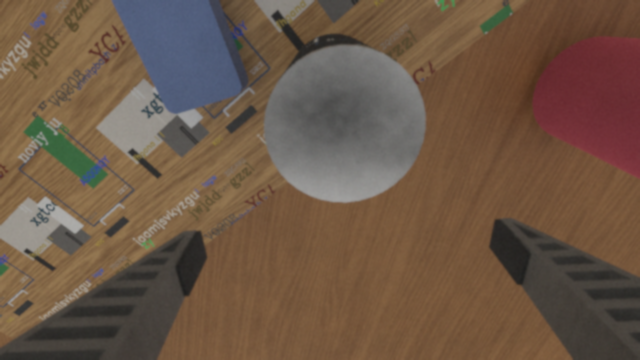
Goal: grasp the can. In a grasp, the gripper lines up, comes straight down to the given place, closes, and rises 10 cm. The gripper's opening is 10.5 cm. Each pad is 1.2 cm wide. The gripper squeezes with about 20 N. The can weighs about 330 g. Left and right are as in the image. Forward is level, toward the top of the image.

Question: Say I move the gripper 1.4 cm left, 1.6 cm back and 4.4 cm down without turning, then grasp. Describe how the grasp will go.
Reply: The fingers miss it, and close on air.

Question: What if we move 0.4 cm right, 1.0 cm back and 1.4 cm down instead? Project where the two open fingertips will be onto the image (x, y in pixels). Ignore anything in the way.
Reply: (229, 243) and (479, 234)

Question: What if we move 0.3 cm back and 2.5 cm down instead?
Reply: (223, 214) and (463, 205)
